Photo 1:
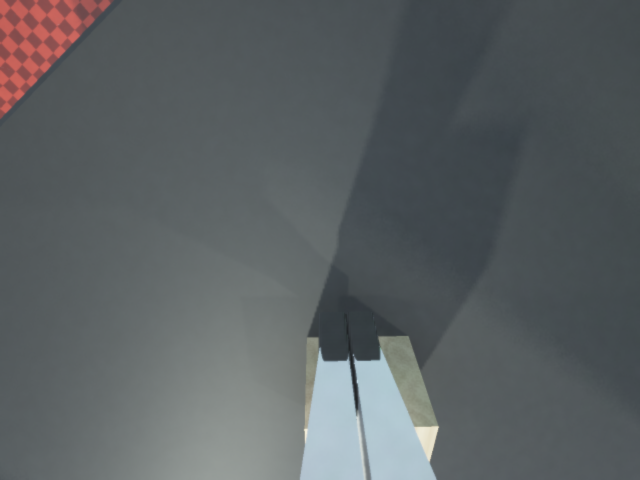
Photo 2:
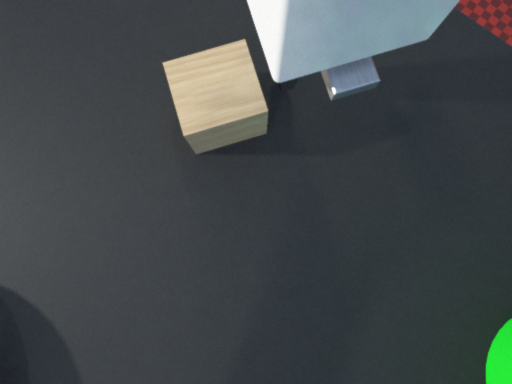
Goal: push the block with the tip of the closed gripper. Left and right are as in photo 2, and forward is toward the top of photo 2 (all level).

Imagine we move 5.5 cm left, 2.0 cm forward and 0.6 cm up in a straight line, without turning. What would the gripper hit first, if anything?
The block
